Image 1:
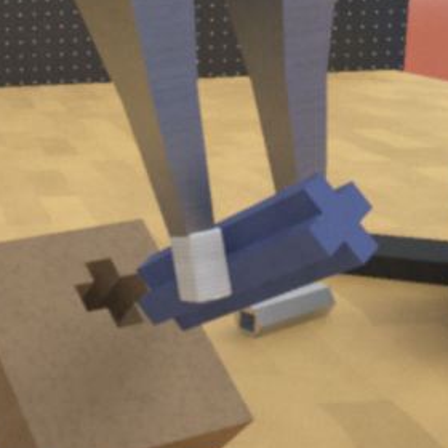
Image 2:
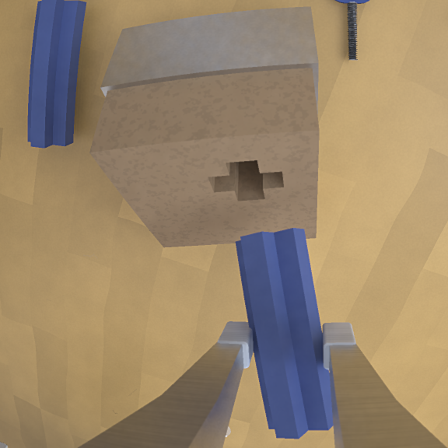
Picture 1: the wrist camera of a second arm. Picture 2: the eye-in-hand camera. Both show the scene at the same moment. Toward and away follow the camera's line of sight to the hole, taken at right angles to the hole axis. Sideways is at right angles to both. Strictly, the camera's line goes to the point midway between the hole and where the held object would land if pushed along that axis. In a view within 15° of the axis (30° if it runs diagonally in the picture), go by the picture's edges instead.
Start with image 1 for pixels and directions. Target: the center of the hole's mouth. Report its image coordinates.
[114, 292]

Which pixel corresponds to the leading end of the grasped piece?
[166, 293]

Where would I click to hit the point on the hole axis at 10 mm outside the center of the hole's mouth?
[128, 271]

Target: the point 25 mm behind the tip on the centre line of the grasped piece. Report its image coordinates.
[234, 264]

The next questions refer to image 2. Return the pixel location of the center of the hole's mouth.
[246, 182]

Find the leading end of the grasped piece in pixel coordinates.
[269, 235]

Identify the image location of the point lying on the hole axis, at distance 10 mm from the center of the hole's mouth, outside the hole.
[246, 213]

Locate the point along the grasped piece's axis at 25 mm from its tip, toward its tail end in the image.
[283, 320]

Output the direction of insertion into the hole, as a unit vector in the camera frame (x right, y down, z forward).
[-0.07, -0.90, 0.44]

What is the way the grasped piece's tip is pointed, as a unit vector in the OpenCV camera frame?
[-0.17, -0.97, 0.14]

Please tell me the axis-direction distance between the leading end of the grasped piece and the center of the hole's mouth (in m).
0.0127 m

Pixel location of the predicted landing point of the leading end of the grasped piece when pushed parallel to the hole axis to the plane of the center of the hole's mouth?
[268, 197]

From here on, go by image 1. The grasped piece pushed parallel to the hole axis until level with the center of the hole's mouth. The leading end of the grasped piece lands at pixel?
[146, 318]

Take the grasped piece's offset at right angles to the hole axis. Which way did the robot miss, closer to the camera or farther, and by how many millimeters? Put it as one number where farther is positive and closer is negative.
-0.7 mm

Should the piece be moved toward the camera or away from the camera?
away from the camera

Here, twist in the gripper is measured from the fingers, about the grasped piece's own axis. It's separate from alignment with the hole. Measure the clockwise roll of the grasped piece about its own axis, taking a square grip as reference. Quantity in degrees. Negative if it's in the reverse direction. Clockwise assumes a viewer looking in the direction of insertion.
-25

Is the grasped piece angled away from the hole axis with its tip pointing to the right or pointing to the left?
Left

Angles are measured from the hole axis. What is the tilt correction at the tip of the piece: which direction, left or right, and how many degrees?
Right, 18°

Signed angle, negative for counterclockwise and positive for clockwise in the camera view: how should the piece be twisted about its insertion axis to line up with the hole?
27°

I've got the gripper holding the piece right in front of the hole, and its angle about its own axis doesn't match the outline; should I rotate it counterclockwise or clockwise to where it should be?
Rotate it 27° clockwise.

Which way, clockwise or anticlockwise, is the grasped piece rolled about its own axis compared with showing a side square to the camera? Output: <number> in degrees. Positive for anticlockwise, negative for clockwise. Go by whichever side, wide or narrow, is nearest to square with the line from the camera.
16

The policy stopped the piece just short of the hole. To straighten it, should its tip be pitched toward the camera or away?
Its tip should be pitched toward the camera.

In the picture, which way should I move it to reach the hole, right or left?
left

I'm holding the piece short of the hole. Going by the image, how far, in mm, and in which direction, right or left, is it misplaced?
10.8 mm, right

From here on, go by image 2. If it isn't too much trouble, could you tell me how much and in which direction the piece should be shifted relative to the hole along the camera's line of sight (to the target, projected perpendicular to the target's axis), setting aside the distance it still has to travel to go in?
8.8 mm toward the camera

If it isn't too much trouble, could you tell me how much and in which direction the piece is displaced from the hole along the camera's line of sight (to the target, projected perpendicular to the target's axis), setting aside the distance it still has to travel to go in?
8.8 mm away from the camera
